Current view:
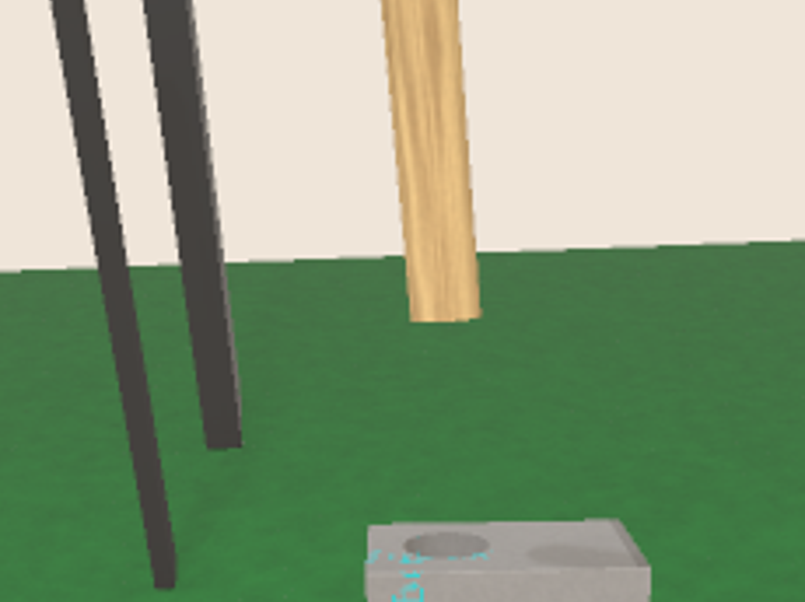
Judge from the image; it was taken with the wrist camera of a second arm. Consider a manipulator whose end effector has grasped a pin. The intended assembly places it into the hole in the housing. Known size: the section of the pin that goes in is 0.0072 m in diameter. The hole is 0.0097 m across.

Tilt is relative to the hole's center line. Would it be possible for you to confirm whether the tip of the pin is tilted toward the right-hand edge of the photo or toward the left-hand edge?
It is tilted toward the right-hand edge.

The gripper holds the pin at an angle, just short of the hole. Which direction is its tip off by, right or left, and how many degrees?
Right, 4 degrees

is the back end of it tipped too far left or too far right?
left
